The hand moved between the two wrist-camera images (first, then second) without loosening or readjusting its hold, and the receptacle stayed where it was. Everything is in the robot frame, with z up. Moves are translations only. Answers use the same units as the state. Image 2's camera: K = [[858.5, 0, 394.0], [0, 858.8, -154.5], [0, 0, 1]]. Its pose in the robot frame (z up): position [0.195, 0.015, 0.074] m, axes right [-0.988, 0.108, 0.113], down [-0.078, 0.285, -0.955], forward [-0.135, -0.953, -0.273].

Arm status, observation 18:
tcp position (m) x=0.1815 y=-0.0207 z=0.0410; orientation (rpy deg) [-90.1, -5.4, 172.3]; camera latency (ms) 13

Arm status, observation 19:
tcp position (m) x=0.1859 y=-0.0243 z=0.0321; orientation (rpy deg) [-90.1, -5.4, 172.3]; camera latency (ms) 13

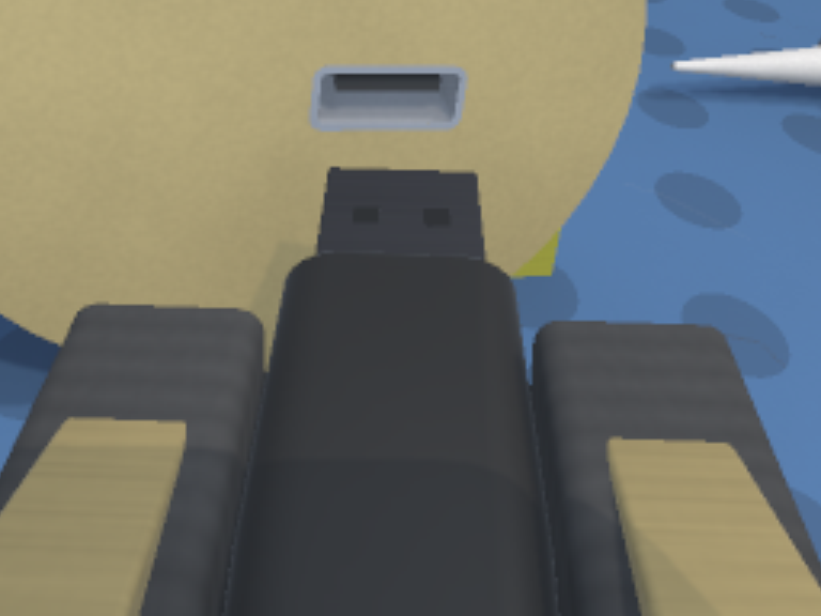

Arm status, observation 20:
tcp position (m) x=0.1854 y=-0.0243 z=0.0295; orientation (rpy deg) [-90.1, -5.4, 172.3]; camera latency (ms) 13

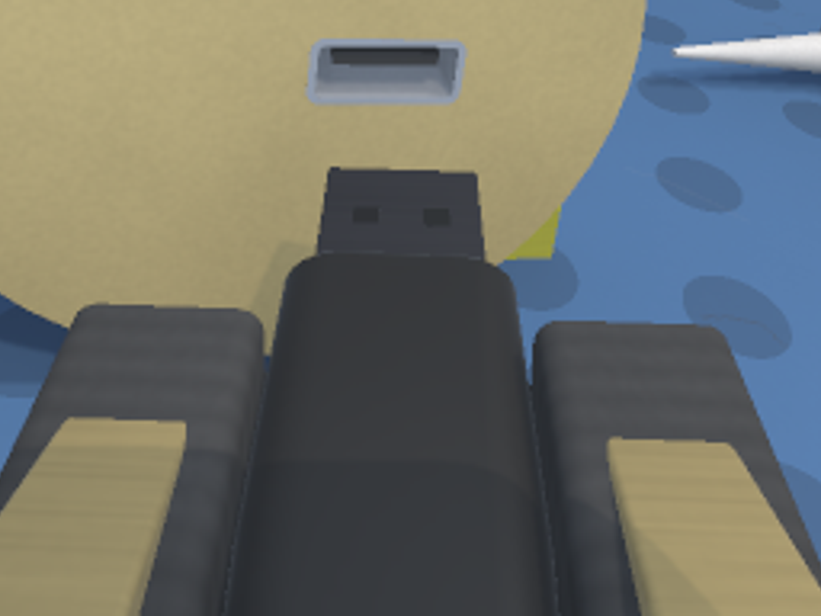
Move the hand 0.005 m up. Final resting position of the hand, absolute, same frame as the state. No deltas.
x=0.1854 y=-0.0243 z=0.0345
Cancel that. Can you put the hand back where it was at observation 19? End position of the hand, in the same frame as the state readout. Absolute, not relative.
x=0.1859 y=-0.0243 z=0.0321
